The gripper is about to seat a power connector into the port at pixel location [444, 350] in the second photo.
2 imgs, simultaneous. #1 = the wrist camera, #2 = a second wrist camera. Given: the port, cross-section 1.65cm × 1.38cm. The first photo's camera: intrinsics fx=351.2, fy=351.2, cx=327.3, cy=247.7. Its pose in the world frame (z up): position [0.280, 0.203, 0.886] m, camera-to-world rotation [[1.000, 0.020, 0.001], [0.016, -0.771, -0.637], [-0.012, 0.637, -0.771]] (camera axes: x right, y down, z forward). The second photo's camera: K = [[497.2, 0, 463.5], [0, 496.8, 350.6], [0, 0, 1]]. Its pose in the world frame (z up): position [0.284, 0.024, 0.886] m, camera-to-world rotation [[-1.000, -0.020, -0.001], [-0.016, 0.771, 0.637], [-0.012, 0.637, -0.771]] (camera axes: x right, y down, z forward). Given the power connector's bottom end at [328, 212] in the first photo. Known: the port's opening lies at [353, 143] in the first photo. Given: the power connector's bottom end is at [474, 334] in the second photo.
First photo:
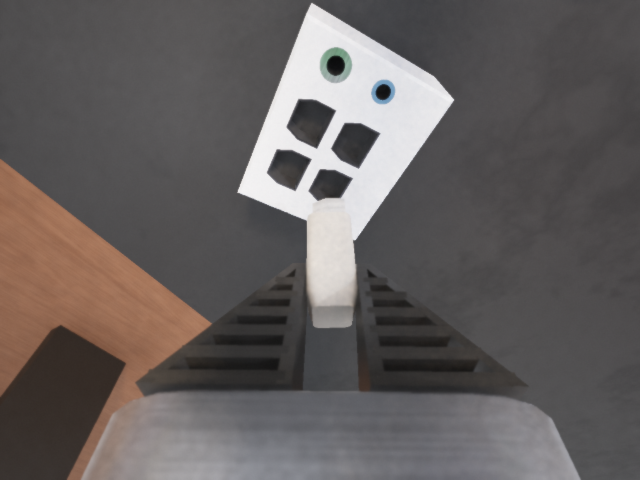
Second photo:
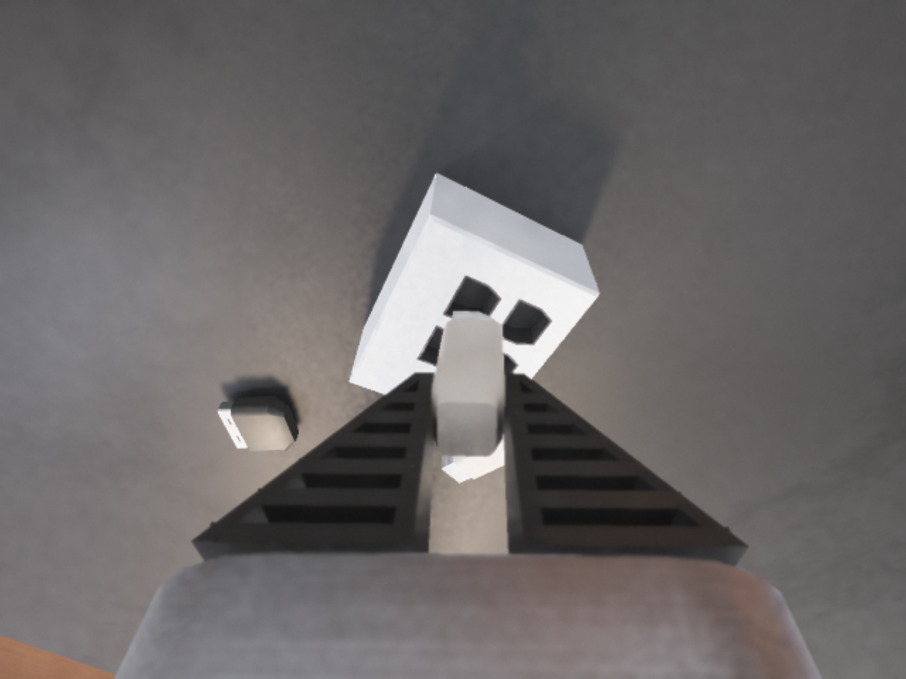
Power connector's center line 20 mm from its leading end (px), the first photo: [329, 248]
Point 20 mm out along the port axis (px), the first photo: [355, 165]
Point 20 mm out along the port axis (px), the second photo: [442, 386]
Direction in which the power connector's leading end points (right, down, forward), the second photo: [0.05, -0.47, 0.88]
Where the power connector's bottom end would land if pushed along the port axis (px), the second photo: [474, 300]
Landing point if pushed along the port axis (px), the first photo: [328, 189]
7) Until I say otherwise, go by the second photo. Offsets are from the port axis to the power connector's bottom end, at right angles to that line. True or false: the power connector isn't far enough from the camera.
True
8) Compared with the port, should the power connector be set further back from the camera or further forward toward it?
Further back
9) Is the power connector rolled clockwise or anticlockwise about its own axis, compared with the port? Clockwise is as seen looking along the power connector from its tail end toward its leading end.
Anticlockwise
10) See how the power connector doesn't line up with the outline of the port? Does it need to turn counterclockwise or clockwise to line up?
clockwise
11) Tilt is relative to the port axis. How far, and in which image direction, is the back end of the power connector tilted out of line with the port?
3° to the left
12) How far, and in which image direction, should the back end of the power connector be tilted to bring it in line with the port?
3° to the right
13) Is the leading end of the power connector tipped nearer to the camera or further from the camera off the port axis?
Further
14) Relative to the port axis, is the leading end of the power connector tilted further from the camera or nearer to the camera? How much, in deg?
11 degrees further
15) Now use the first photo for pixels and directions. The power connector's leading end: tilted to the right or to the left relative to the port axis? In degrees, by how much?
2 degrees left
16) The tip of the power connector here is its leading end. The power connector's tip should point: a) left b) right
b
